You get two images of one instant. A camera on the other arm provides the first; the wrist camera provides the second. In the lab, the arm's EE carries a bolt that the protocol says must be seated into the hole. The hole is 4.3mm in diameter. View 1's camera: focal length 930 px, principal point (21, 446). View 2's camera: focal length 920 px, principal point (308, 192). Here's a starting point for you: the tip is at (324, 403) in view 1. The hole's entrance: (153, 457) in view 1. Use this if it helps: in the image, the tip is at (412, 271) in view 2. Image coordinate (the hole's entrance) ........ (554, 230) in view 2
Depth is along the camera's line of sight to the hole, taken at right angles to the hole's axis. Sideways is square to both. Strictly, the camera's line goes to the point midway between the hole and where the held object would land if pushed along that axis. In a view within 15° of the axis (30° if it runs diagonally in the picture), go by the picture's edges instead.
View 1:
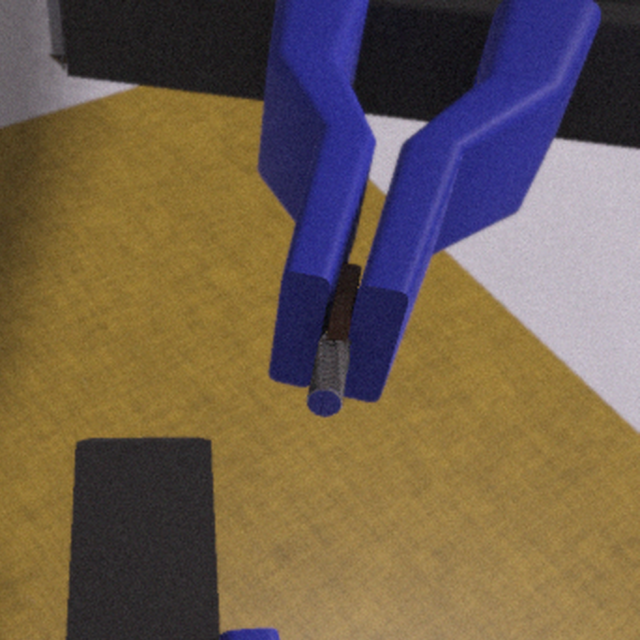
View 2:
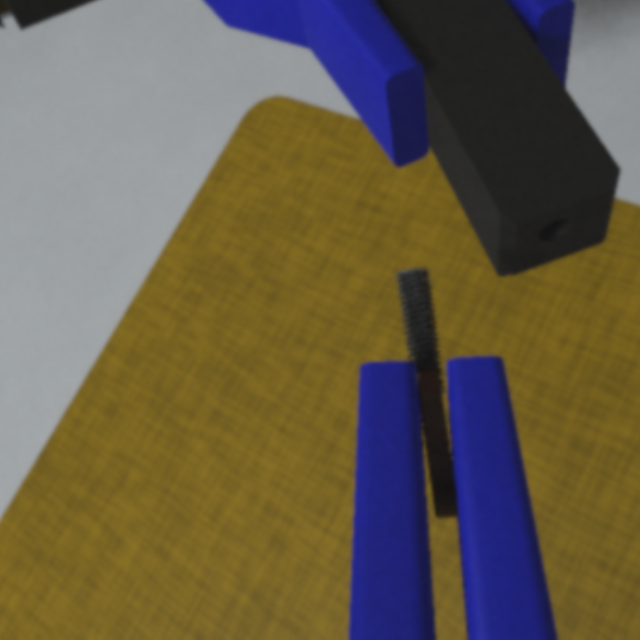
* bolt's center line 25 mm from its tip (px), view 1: (343, 301)
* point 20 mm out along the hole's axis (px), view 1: (152, 330)
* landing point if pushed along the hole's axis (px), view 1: (326, 421)
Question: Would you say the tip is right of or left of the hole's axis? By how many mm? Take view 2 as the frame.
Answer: left, 16.8 mm
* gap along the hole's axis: 2.5 mm
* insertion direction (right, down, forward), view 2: [-0.31, -0.75, 0.59]
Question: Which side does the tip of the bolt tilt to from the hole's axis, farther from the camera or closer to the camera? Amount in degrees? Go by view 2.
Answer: closer, 16 degrees
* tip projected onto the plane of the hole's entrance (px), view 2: (404, 254)
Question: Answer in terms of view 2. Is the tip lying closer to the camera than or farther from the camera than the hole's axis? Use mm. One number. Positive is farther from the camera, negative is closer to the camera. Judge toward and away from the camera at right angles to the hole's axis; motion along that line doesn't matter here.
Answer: -11.5
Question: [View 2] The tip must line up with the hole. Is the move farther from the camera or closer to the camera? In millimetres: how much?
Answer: farther, 11.5 mm
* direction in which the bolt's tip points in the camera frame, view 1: [-0.34, 0.58, -0.74]
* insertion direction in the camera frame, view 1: [-0.07, 0.83, -0.55]
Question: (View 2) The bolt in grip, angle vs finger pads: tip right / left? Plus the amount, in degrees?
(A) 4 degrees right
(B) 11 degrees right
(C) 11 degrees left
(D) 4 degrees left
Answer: D
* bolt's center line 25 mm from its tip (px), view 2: (445, 505)
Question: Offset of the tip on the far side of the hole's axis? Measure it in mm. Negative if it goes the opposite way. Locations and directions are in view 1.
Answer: -5.1
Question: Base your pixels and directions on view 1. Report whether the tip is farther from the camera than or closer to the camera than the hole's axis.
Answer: closer
